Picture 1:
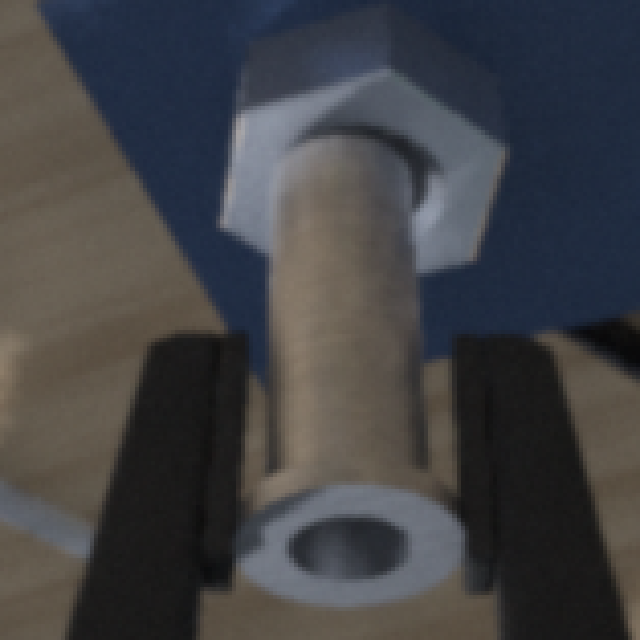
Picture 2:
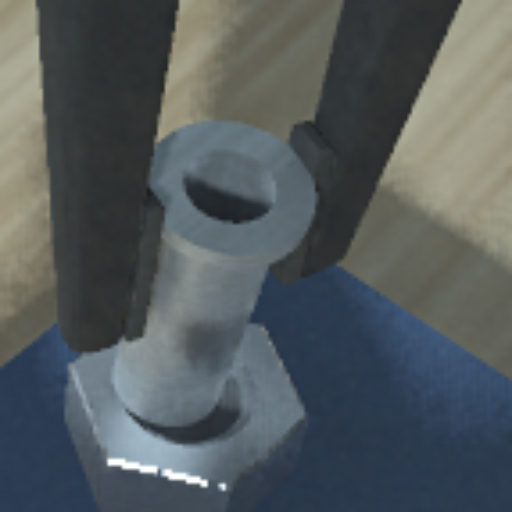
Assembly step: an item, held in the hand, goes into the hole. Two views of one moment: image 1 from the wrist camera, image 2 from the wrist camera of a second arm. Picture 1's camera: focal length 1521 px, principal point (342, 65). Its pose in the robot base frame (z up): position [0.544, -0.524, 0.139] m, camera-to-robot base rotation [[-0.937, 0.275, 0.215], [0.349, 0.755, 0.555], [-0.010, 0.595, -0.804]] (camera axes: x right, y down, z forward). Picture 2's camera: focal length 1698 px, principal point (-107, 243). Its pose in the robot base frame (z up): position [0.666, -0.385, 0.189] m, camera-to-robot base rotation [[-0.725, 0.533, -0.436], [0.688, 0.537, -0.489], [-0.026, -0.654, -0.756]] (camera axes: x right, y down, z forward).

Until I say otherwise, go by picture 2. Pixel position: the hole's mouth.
(187, 389)
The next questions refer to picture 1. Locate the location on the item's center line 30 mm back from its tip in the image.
(348, 501)
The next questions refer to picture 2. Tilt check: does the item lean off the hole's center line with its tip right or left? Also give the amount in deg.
left, 5 degrees
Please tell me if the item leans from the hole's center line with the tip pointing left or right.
left
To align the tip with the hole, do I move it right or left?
right
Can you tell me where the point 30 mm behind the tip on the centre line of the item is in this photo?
(222, 209)
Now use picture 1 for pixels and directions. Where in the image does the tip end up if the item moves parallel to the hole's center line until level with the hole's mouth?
(341, 177)
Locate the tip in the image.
(341, 183)
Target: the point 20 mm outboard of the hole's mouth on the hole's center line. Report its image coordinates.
(361, 370)
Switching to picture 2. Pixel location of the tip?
(166, 379)
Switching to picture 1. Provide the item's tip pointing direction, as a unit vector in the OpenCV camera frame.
[-0.02, -0.67, 0.74]
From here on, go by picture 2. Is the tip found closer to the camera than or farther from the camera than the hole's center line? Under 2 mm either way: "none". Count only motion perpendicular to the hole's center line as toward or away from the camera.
none
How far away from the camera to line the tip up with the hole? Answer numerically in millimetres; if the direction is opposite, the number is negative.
-0.3
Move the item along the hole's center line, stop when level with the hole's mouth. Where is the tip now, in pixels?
(166, 383)
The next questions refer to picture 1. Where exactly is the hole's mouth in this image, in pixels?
(361, 191)
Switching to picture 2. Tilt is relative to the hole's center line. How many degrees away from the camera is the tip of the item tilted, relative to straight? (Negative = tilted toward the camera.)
4°
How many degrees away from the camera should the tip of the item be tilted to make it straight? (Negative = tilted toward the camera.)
-4°
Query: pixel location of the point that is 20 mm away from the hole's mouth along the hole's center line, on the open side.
(209, 269)
